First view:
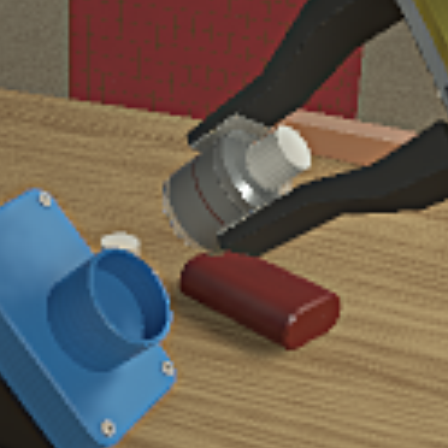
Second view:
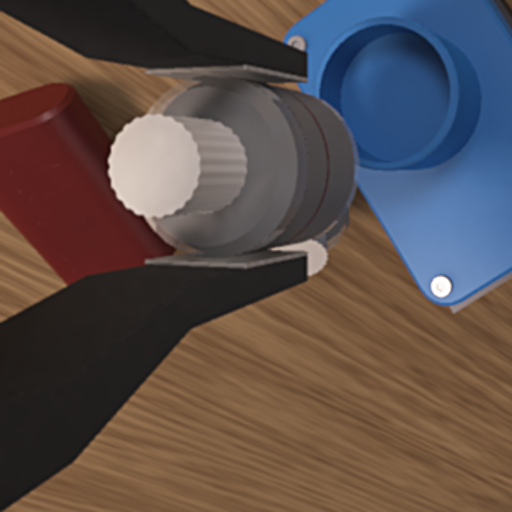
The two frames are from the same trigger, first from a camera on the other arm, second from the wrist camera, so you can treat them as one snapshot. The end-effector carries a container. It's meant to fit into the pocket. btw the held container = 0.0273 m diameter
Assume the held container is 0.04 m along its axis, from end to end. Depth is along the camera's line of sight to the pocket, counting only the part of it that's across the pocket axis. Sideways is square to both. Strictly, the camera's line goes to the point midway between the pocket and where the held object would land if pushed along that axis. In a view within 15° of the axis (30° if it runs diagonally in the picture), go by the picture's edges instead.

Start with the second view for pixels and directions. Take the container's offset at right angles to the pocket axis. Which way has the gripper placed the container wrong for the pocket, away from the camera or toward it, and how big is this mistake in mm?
Away from the camera, 7.1 mm.

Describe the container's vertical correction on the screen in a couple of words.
Move it up
